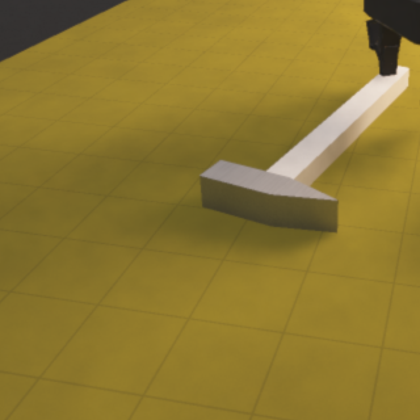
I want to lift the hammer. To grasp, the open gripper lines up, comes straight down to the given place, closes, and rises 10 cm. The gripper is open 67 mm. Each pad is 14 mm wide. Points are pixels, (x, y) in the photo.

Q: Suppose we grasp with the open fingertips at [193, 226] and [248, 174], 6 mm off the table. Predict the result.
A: It's held firmly, and lifts cleanly.
